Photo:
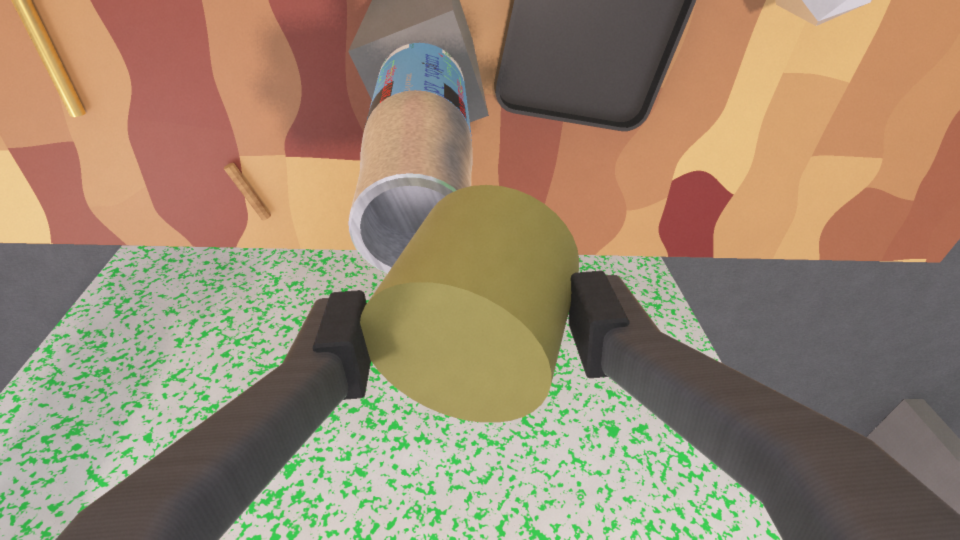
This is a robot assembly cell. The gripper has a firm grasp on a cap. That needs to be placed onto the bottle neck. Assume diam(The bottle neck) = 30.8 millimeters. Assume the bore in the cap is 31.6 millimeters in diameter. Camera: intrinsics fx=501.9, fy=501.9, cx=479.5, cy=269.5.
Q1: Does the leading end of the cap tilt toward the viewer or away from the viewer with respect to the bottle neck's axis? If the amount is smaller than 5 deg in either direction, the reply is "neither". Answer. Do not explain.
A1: neither
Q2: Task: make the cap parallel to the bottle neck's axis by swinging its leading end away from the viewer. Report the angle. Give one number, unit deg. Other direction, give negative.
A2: 1
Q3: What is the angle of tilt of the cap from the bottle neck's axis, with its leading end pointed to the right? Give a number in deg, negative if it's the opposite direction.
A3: 21
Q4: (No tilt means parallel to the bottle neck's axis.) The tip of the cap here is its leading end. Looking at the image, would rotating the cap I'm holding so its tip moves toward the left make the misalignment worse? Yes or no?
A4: No
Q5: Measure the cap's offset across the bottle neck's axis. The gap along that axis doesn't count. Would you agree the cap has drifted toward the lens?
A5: Yes
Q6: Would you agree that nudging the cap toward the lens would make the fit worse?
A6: Yes
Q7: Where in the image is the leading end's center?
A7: (498, 255)
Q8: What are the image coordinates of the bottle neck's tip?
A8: (412, 231)
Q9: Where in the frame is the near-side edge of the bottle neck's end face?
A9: (406, 177)
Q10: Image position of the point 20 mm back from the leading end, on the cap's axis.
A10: (471, 315)
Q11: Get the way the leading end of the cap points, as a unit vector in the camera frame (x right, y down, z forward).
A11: [0.29, -0.62, 0.73]
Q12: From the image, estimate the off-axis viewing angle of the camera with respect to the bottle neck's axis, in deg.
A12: 35 deg
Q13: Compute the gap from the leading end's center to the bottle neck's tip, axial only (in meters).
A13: 0.0126 m
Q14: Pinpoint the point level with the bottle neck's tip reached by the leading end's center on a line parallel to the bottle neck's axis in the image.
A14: (493, 224)
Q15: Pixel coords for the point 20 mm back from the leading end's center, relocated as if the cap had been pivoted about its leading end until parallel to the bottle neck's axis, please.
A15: (508, 317)
